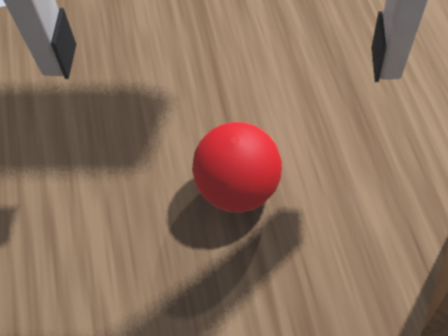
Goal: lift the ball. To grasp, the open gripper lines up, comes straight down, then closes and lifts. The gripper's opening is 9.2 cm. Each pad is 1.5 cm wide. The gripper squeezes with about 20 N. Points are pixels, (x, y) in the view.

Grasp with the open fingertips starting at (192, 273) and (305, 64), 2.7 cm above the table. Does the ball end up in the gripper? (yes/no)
no
